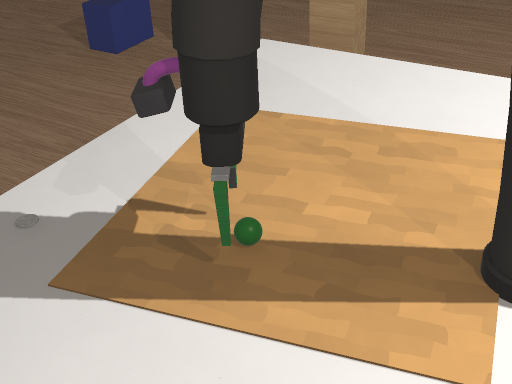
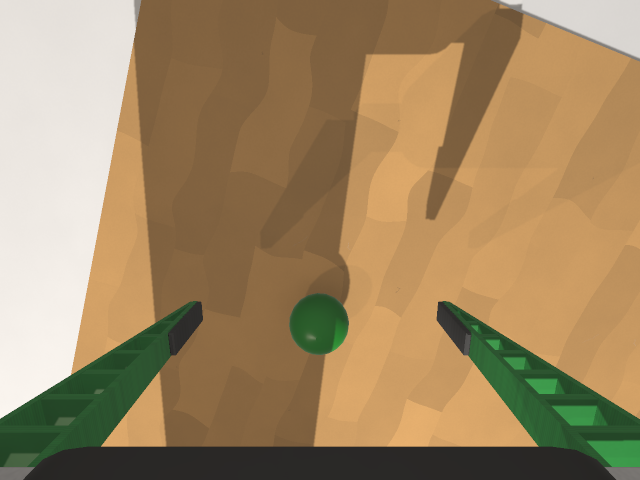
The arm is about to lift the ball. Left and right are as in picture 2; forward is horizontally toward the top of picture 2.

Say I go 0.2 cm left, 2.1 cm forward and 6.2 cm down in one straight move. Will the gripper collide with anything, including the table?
Yes.
